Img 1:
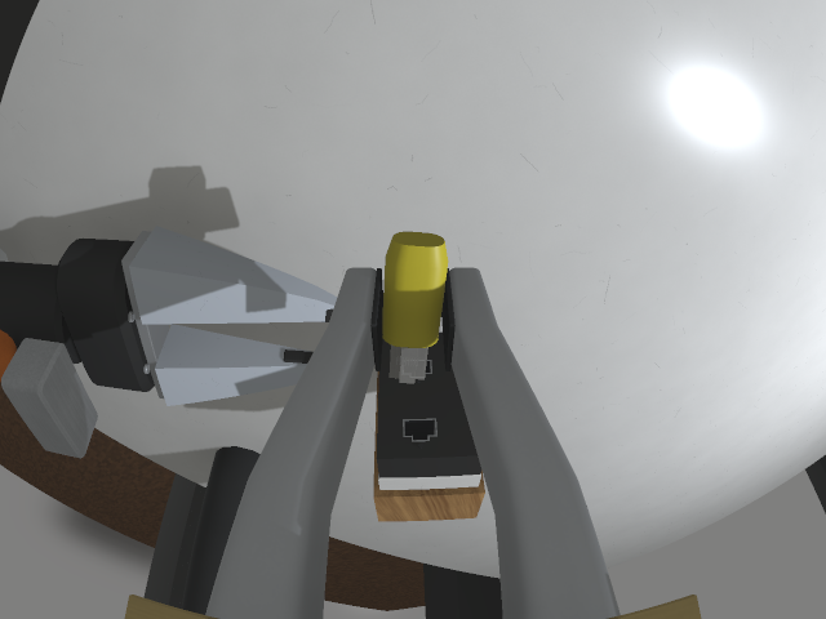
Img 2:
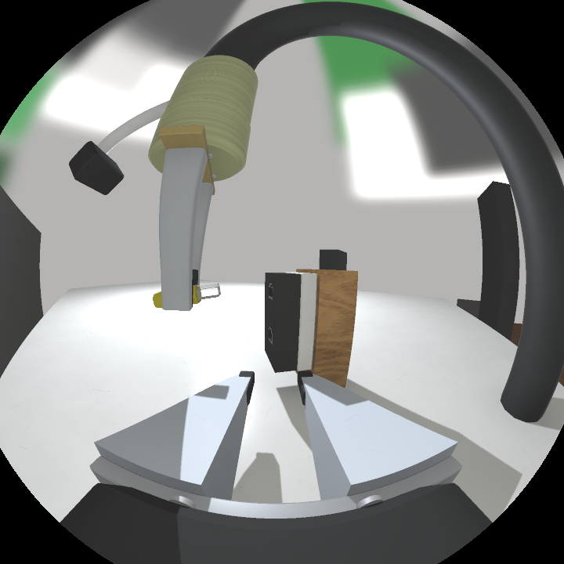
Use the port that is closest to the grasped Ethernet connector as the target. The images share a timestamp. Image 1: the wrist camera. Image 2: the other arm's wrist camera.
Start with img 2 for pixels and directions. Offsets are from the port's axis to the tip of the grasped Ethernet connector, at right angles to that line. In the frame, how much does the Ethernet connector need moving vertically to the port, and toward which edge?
1.6 mm, toward the bottom edge
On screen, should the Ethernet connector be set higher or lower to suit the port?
lower
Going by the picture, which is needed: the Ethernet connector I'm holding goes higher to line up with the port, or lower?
lower
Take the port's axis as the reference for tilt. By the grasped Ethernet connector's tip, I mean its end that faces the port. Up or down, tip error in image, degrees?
Up 7°
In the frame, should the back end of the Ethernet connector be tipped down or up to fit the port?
up
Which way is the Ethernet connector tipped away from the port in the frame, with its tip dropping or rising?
rising
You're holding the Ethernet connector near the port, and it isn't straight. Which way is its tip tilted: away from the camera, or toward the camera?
toward
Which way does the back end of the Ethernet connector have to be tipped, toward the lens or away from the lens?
Toward the lens
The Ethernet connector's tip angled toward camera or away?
toward
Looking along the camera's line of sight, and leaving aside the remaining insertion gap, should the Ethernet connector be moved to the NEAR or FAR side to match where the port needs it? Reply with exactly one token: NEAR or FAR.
FAR
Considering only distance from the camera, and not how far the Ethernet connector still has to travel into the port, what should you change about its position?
Move it farther from the camera
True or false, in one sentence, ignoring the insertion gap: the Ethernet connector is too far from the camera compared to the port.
False, it is not too far from the camera.
